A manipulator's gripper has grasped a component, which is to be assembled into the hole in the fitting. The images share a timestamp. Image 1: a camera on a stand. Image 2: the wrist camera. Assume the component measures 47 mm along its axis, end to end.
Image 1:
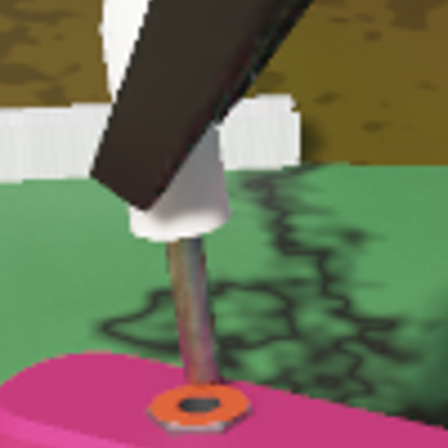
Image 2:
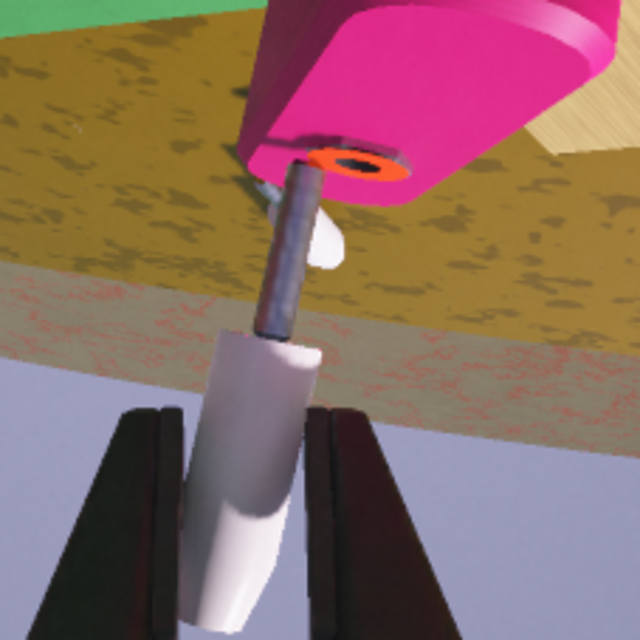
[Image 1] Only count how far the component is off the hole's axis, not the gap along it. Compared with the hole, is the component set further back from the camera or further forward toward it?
Further back

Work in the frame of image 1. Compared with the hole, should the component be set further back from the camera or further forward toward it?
Further forward

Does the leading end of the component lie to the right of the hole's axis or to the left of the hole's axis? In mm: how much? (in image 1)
0.7 mm right

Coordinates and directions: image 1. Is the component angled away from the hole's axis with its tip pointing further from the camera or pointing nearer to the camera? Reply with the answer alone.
nearer

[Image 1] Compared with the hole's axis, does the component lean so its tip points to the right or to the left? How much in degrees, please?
5° right

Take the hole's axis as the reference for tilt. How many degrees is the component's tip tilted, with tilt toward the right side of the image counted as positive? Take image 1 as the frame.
5°
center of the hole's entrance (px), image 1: (199, 404)
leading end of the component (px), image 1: (204, 381)
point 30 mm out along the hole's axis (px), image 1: (184, 136)
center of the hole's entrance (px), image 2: (357, 165)
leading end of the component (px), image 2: (308, 162)
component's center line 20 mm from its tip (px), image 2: (265, 359)
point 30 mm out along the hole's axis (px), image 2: (297, 467)
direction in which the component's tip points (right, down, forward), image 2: [0.21, -0.96, 0.15]
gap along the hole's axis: 0.3 mm
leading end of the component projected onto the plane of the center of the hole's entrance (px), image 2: (308, 159)
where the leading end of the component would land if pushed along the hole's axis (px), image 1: (204, 384)
